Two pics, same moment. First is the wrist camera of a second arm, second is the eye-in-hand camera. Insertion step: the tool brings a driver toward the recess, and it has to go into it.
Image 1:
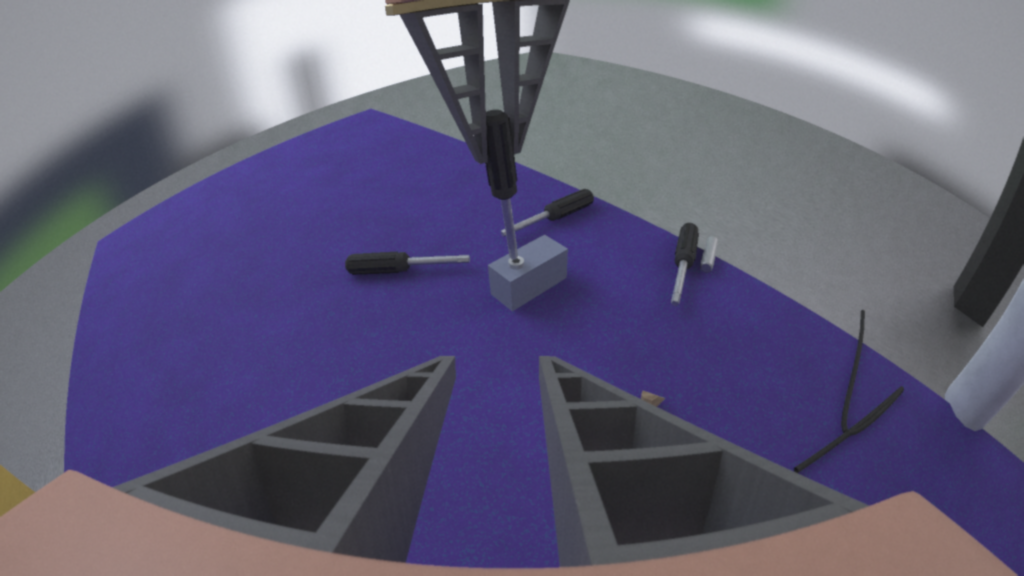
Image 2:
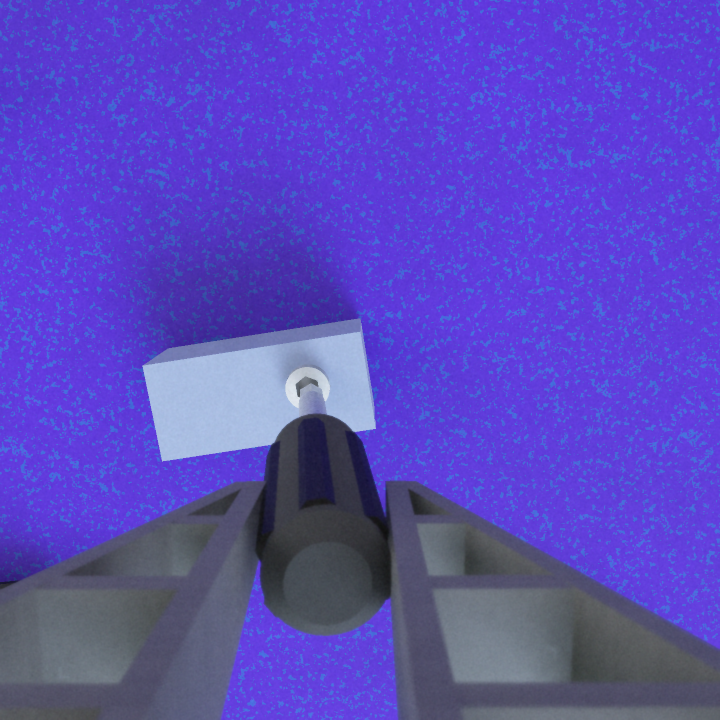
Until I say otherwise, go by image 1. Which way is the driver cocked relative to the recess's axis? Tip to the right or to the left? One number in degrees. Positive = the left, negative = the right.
-4

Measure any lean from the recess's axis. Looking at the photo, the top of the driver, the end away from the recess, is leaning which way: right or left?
left

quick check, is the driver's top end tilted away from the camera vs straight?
no

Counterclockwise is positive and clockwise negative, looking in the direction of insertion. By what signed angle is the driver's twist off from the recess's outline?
-9°

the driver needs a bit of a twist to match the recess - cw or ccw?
ccw

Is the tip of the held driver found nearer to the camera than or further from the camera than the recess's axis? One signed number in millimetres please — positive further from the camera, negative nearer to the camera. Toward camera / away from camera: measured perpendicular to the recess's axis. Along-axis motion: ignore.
0.4
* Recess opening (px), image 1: (516, 260)
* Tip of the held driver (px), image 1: (513, 257)
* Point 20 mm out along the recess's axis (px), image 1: (514, 238)
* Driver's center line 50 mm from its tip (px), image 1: (505, 199)
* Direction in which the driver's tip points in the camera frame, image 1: [0.11, 0.71, 0.70]
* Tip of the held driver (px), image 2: (311, 395)
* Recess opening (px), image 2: (307, 388)
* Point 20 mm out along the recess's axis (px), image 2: (302, 406)
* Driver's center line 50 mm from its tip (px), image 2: (315, 448)
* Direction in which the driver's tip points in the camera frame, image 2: [-0.08, -0.17, 0.98]
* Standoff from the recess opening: 2.9 mm
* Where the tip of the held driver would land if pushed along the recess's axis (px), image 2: (311, 392)
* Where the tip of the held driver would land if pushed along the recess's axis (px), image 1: (514, 260)

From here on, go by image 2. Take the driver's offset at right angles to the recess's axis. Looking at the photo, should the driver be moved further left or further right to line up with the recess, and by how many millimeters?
Further left, 1.1 mm

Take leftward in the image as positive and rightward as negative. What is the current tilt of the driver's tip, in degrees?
4°
